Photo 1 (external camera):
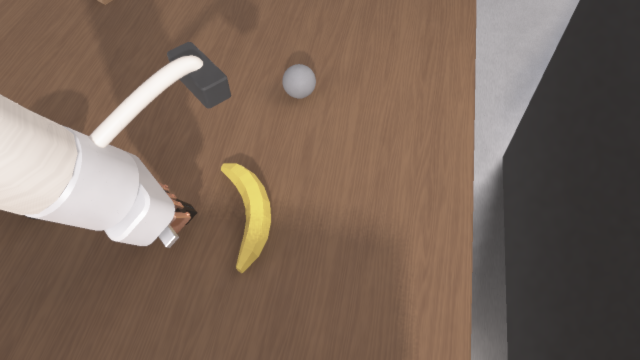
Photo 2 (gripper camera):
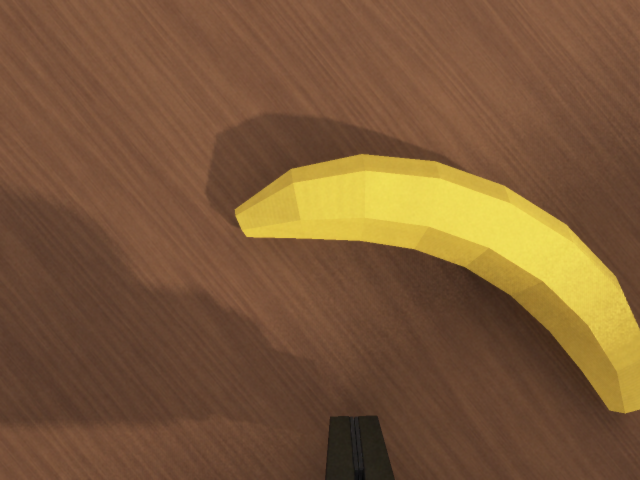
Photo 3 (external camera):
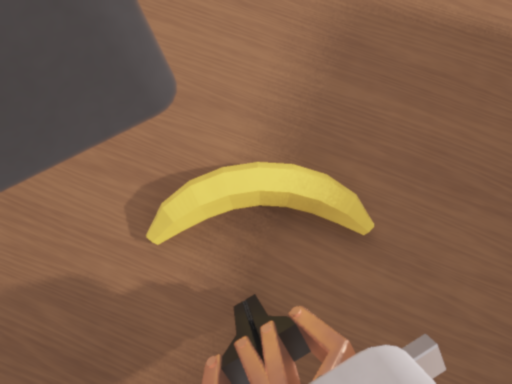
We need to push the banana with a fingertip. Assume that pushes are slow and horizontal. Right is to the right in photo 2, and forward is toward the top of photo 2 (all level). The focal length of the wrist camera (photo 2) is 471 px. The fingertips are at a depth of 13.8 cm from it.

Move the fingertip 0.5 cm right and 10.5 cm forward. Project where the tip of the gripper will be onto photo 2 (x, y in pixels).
(370, 77)

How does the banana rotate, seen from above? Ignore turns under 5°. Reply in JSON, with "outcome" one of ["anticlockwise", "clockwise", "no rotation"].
{"outcome": "clockwise"}

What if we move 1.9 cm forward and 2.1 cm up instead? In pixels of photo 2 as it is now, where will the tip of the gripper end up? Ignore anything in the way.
(359, 395)
